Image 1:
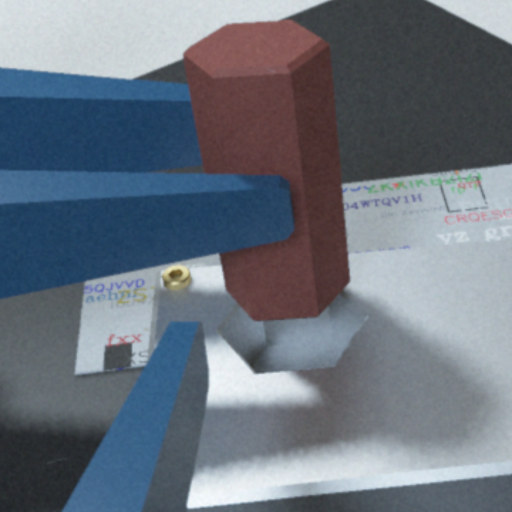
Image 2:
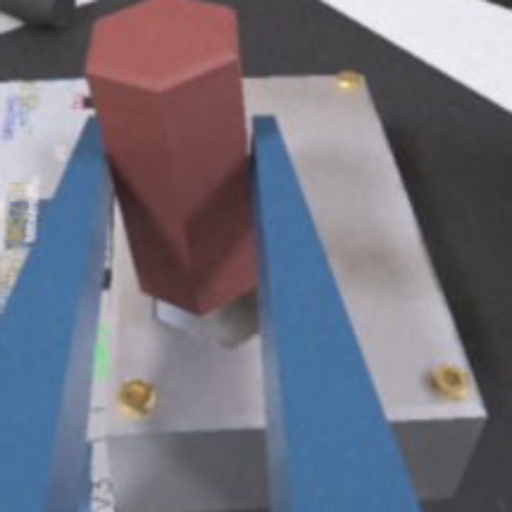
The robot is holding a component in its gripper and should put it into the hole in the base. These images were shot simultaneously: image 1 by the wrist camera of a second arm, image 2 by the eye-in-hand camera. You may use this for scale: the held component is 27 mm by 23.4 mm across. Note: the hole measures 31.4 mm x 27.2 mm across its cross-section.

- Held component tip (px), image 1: [288, 289]
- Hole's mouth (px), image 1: [292, 322]
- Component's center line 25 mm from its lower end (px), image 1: [275, 189]
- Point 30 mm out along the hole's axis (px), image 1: [276, 213]
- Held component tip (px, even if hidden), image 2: [201, 264]
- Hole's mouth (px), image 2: [222, 281]
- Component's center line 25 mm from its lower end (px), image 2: [185, 175]
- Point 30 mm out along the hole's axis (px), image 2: [225, 175]
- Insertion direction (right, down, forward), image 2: [0.00, 0.78, 0.62]
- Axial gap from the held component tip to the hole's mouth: 5.7 mm
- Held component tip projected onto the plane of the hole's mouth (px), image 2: [200, 282]
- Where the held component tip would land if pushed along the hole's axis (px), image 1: [291, 308]
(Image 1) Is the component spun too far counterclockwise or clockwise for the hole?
Clockwise
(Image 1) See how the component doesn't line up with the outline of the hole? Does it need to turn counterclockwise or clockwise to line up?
counterclockwise
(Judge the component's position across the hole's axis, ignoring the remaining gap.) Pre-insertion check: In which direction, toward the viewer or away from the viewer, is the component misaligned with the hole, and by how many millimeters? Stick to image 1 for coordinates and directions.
Away from the viewer, 4.4 mm
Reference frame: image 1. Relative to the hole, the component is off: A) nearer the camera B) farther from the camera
B
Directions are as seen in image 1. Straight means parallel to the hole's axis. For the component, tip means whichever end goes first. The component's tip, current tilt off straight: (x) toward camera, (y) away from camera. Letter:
x
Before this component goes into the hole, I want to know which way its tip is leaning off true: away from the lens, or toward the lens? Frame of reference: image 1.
Toward the lens
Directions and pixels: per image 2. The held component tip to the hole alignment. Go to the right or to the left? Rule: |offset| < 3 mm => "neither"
Right
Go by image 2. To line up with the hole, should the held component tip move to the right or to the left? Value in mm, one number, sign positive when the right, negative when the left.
4.4
